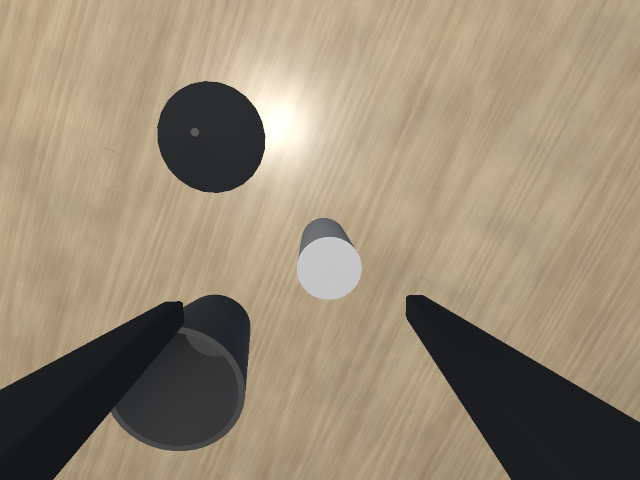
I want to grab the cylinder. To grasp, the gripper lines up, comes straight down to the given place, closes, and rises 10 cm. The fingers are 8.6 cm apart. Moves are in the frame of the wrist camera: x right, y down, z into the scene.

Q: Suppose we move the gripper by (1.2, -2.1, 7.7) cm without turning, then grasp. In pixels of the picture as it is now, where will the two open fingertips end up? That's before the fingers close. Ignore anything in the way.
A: (255, 250) and (391, 247)

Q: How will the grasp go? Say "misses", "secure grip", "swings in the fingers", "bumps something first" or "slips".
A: secure grip

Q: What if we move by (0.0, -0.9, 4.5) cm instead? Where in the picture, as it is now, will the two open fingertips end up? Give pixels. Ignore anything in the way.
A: (220, 275) and (383, 271)

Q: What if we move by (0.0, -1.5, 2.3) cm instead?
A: (205, 266) and (392, 262)
